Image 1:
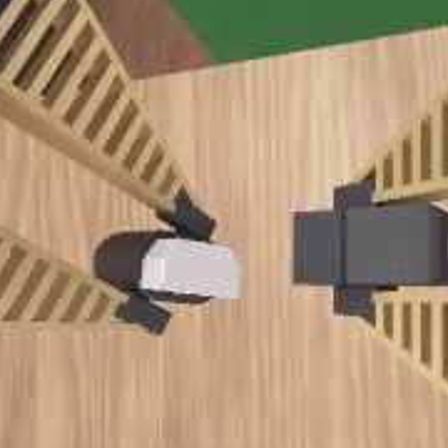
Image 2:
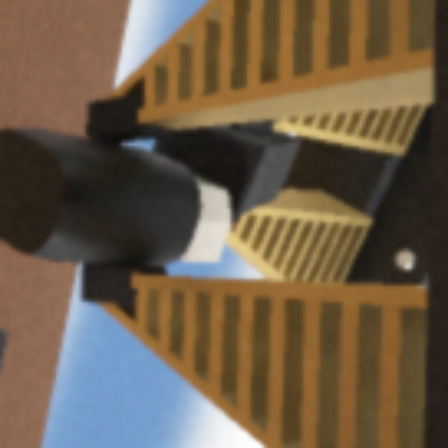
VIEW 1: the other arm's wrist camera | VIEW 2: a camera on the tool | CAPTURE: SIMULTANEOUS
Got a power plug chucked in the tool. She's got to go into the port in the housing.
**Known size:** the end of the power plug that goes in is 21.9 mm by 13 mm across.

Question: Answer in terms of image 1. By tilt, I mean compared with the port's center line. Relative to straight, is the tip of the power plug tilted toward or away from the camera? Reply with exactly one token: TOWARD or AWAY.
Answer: TOWARD
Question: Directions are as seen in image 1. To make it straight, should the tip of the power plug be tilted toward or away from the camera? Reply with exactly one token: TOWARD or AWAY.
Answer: AWAY
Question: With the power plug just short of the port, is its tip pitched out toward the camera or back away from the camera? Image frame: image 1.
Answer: Out toward the camera
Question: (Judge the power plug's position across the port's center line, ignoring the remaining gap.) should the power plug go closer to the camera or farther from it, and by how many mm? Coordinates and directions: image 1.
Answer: farther from the camera, 9.6 mm
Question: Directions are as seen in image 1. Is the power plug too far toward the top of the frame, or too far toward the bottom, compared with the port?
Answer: Too far toward the bottom
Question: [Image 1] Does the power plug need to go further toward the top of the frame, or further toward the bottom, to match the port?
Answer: Further toward the top
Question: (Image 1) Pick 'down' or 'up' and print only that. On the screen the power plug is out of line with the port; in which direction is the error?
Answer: down
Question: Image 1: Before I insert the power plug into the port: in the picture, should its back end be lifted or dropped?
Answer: Dropped
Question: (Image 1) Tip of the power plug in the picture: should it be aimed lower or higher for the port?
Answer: higher
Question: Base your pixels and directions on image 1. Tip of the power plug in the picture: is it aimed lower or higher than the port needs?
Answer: lower
